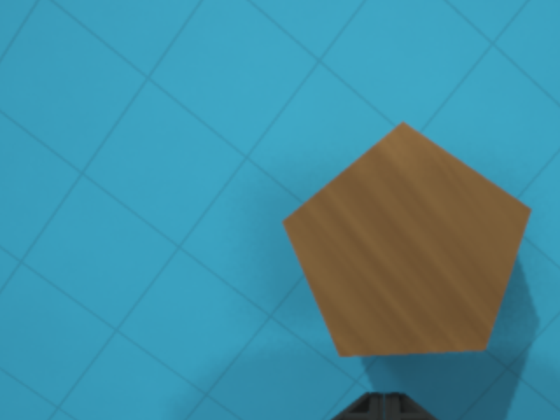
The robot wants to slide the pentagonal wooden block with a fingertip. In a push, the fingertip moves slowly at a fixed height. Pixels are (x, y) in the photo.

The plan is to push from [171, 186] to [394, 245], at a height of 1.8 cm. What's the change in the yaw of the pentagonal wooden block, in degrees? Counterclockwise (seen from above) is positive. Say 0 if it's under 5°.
0
